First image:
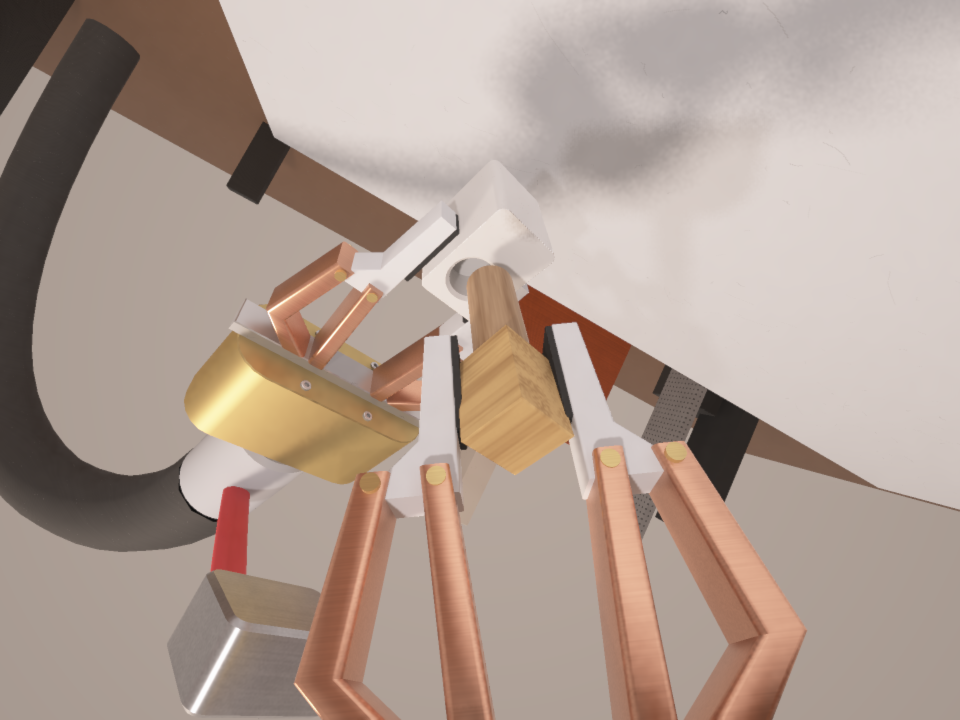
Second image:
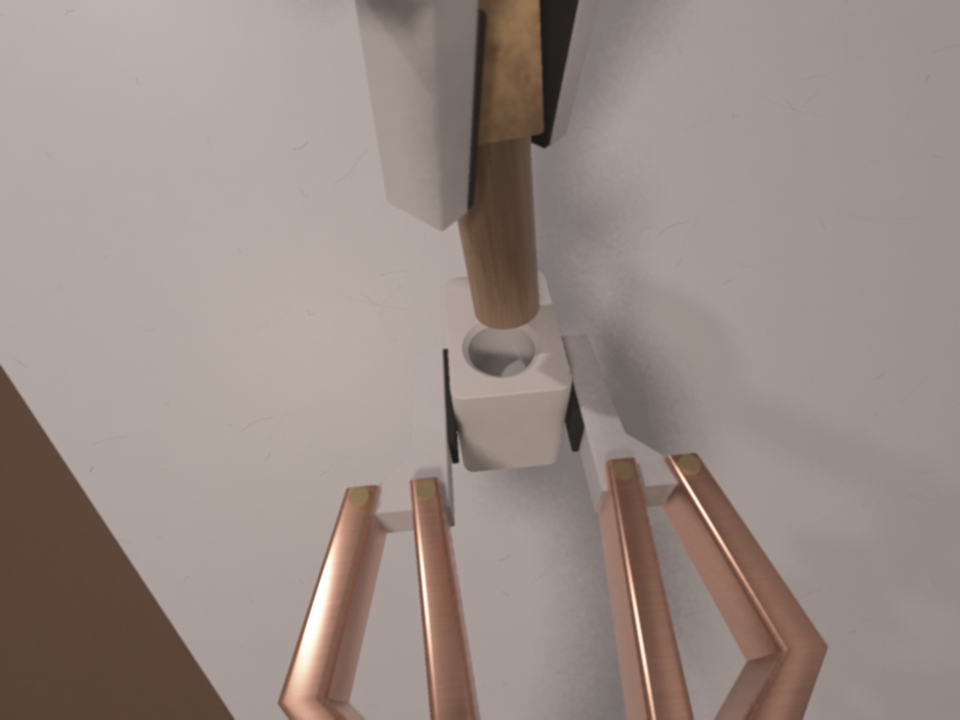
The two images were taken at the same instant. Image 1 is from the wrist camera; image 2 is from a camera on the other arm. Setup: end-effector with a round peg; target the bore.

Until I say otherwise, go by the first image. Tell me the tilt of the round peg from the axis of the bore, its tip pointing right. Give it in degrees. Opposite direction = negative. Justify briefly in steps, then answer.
Tip at (489, 286)
50 mm back along its center line: (505, 372)
If it were straight, that would be at (502, 388)
The difference has a component of 4.8 px right
At about 3.49 px/mm, that's 4.8 / 3.49 = 1.4 mm
Its back end leans asin(1.4 / 50) = 2° that way, so its tip points left
Answer: -2
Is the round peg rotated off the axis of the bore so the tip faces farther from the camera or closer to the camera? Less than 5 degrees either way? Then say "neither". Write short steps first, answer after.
If it were straight, the round peg would be seen about 36° from end-on
It's seen about 29° from end-on
Its back end leans 36 - 29 = 7° closer to the camera, so its tip points farther from the camera
Answer: farther
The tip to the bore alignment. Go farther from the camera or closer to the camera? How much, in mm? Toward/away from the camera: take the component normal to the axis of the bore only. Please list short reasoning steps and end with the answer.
The first image: tip at (489, 286), bore at (472, 280)
The second image: tip at (506, 307), bore at (501, 345)
Let g be the gap along the axis, d the offset away from the first image's camera, and s the offset to the right in the first image
s ≈ 6.2 mm
In the first image it looks 2.8 mm out along the axis: 0.58 g + 0.81 d - 0.02 s = 2.8
In the second image it looks 10.1 mm out along the axis: 0.64 g - 0.42 d + 0.64 s = 10.1
Solving: g = 8.1 mm, d = -2.2 mm
Answer: 2.2 mm farther
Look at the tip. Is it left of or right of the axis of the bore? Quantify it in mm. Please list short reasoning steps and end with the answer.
Tip at (489, 286), bore at (472, 280)
Gap along the axis ≈ 8.1 mm
Pushed straight in, it lands at (488, 273)
Its miss has a component of 16.2 px right
Scale that way ≈ 2.61 px/mm
Offset = 16.2 / 2.61 = 6.2 mm
Answer: 6.2 mm right
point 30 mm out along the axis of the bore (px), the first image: (476, 332)
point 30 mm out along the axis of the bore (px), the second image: (499, 256)
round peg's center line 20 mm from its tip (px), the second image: (498, 240)
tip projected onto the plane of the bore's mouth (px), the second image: (506, 328)
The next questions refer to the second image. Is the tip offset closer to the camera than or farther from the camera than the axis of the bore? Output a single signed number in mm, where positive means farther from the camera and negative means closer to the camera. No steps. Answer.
6.4
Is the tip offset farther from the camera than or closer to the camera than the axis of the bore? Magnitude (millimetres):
6.4 mm farther
